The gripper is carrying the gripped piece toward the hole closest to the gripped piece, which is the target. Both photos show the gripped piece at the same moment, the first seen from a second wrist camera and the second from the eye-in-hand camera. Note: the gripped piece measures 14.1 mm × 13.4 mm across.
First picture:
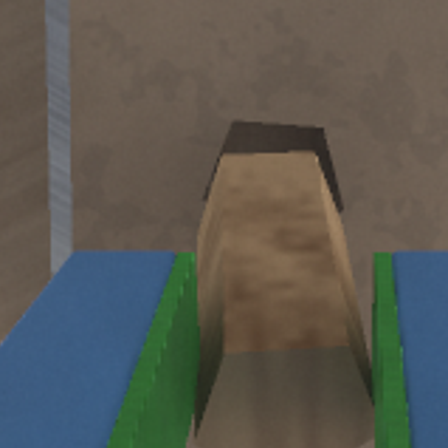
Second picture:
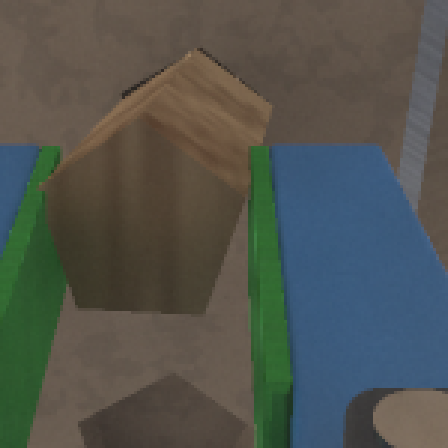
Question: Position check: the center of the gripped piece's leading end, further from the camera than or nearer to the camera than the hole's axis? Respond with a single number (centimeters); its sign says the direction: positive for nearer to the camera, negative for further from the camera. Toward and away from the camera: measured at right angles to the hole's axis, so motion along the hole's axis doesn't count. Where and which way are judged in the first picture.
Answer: -0.11
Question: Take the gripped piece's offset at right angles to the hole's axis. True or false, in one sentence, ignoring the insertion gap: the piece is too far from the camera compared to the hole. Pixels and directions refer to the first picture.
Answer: True, it is too far from the camera.
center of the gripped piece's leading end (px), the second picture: (195, 127)
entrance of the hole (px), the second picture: (194, 121)
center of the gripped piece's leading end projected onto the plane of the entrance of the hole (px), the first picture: (272, 193)
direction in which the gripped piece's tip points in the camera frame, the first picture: [-0.11, -0.51, 0.85]
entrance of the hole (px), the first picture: (274, 182)
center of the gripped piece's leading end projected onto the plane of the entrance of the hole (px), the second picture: (196, 110)
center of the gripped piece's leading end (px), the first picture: (269, 208)
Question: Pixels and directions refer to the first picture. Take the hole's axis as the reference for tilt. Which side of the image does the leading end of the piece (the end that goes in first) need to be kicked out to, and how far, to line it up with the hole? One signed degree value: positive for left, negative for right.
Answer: -7.9°
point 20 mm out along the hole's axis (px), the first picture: (259, 265)
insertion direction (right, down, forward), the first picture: [0.00, -0.37, 0.93]
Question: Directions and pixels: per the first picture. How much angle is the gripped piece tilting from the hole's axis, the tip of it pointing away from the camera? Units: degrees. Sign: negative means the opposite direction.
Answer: -8.2
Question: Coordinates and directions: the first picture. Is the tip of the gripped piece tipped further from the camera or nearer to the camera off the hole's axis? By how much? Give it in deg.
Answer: nearer, 8.2°
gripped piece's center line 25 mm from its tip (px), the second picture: (150, 207)
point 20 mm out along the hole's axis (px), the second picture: (189, 217)
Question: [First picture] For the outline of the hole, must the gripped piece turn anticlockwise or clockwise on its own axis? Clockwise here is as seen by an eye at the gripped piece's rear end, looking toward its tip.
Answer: clockwise
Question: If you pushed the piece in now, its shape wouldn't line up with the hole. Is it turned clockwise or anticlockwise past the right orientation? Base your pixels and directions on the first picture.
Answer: It's turned anticlockwise past it.
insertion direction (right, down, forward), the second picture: [0.00, -0.37, 0.93]
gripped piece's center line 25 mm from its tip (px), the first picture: (285, 376)
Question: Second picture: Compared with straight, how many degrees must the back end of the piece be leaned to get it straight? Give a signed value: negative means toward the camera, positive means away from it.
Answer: +9.2°
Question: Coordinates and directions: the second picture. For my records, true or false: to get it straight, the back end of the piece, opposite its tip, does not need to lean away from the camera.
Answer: False
